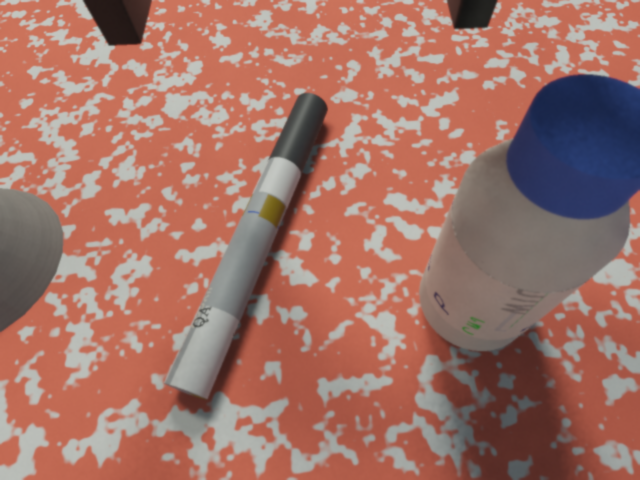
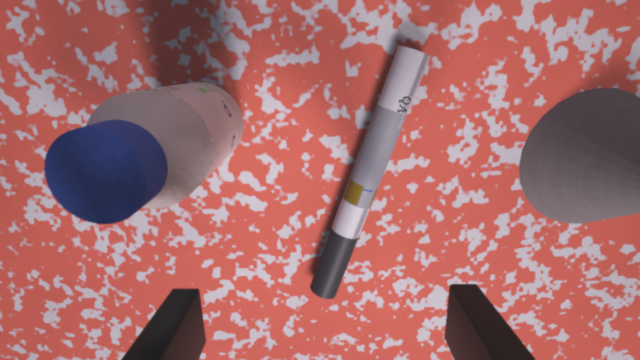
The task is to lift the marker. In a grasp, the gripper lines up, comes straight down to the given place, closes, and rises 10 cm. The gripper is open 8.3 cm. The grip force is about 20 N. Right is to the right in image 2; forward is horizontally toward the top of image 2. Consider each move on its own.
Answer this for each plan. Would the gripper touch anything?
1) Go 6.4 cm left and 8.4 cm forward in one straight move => Yes
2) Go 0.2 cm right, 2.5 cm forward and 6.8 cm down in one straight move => Yes
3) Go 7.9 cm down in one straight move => No
